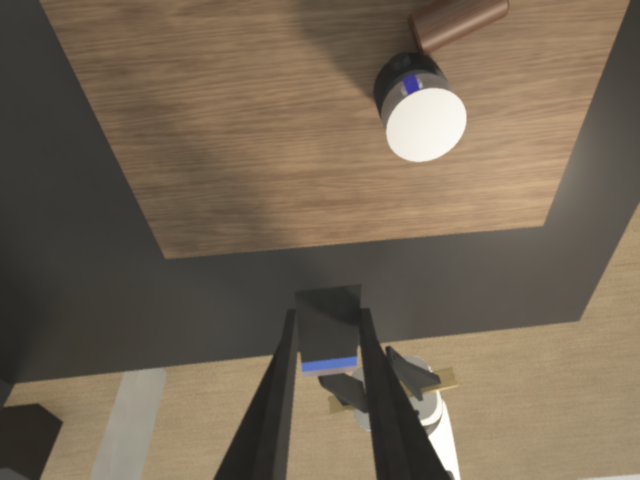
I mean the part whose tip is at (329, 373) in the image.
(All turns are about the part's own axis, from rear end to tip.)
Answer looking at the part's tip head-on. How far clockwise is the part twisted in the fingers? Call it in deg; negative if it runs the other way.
7

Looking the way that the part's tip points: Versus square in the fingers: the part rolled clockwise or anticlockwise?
Anticlockwise
